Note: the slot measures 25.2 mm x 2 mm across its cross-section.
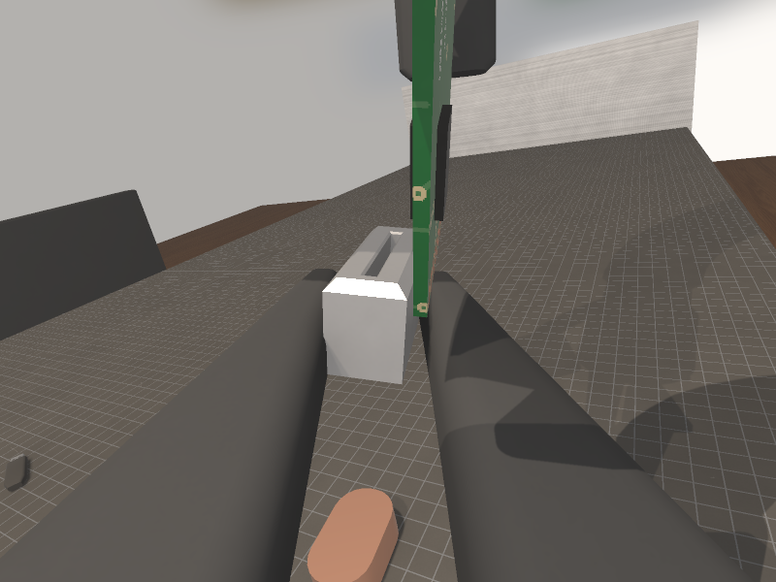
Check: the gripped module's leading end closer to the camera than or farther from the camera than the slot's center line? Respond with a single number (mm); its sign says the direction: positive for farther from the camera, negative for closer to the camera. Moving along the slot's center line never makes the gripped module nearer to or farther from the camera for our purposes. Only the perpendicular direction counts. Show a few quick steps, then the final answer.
Leading end at [431, 252], slot at [384, 250]
Gap along the axis ≈ 5.6 mm
Pushed straight in, it lands at [428, 290]
Its miss has a component of 36.8 px closer to the camera
Scale that way ≈ 2.14 px/mm
Offset = 36.8 / 2.14 = 17.2 mm
Answer: -17.2
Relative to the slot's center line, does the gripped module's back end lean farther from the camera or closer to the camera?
Closer
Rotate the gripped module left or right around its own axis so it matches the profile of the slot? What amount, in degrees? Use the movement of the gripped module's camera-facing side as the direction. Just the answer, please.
0 deg
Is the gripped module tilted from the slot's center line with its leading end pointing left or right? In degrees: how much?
Right, 3 deg
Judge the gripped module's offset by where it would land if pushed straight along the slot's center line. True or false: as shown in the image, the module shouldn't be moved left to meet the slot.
False
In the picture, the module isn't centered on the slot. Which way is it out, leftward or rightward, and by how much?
Rightward, 7.1 mm
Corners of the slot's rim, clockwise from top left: [391, 231], [401, 232], [376, 275], [363, 274]
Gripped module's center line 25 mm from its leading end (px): [437, 50]
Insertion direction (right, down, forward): [-0.04, 0.92, 0.39]
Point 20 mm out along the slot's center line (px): [389, 130]
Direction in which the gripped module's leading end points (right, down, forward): [0.04, 0.73, 0.68]
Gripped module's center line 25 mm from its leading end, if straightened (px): [447, 43]
